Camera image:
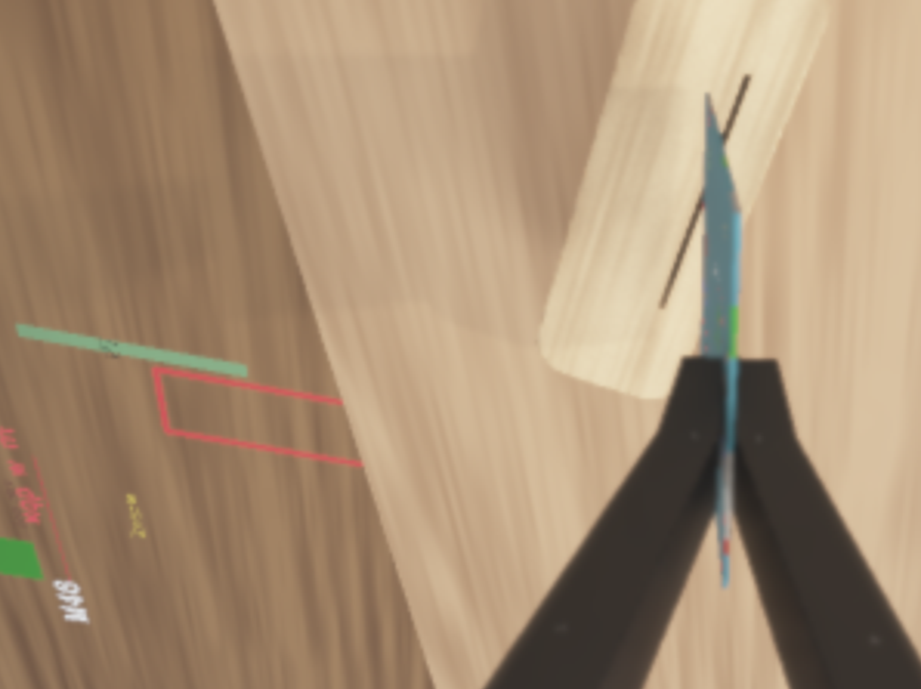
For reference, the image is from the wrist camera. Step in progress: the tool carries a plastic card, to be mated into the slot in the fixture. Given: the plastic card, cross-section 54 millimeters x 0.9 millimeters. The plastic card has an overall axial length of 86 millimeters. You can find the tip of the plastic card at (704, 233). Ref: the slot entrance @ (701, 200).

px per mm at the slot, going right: 4.8
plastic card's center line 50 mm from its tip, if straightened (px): (687, 367)
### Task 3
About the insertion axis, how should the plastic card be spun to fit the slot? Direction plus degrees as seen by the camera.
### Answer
CW 18°
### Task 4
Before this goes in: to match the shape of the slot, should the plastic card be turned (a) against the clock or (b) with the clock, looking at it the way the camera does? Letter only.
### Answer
b
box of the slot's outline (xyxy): [658, 77, 750, 306]
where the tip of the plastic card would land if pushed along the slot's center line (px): (707, 212)
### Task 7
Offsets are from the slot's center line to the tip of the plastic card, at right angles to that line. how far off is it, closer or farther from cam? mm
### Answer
farther, 2 mm
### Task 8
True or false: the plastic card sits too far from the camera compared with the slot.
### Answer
True
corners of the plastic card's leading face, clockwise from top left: (704, 99), (709, 99), (704, 352), (700, 352)
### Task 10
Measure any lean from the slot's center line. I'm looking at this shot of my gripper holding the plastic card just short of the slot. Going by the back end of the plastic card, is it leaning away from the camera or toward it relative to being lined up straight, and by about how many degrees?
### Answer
Toward the camera, 10°
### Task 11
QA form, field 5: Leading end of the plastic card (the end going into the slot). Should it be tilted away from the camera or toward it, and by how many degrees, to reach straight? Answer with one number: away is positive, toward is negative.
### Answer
-10°
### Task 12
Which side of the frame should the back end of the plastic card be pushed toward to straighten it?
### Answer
Left
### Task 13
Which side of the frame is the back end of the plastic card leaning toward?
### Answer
Right
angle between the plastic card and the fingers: 8°
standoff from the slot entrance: 10 mm
